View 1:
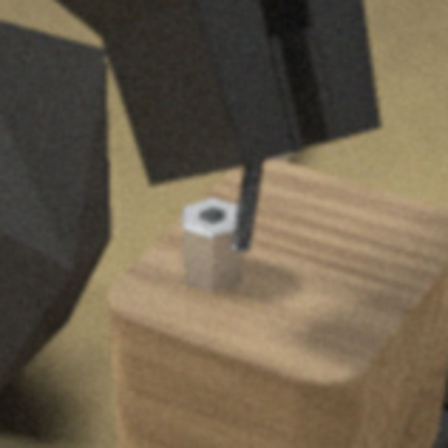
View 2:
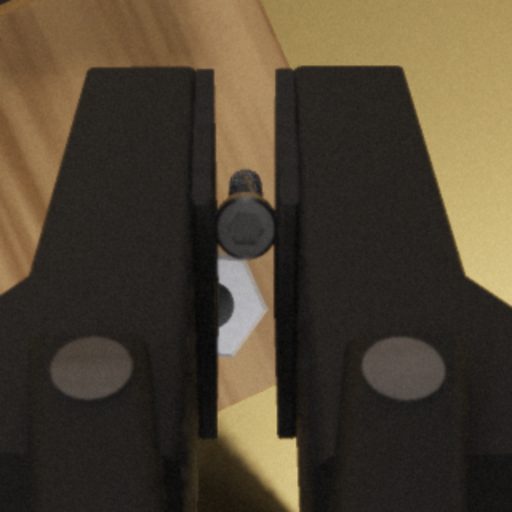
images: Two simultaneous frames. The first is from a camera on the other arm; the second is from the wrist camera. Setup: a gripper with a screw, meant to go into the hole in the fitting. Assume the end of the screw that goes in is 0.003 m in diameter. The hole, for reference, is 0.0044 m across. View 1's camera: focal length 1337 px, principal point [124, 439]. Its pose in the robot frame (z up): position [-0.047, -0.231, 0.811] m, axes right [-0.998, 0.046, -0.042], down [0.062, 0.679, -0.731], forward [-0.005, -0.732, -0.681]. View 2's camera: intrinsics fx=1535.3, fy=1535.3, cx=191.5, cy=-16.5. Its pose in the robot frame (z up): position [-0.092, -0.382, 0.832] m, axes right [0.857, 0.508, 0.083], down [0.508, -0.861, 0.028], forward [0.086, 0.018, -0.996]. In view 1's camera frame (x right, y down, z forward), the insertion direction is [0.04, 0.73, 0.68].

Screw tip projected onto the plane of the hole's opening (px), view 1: [240, 255]
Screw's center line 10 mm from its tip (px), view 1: [250, 188]
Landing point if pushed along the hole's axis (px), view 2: [243, 182]
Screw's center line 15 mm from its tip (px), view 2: [245, 208]
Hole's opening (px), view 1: [213, 215]
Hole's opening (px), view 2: [210, 305]
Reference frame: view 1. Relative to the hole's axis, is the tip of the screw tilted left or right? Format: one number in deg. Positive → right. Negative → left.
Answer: -7
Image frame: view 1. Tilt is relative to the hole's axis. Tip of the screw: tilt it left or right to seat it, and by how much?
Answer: Right by 7°
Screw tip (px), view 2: [245, 184]
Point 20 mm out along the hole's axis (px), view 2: [234, 367]
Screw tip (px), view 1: [240, 248]
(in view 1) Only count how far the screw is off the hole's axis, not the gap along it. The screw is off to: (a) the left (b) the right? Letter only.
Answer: b
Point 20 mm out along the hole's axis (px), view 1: [213, 96]
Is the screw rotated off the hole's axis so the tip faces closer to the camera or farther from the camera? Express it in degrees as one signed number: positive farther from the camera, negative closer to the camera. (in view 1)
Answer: -2
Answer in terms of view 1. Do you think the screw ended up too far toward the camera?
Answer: Yes
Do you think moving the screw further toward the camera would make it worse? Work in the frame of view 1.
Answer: Yes
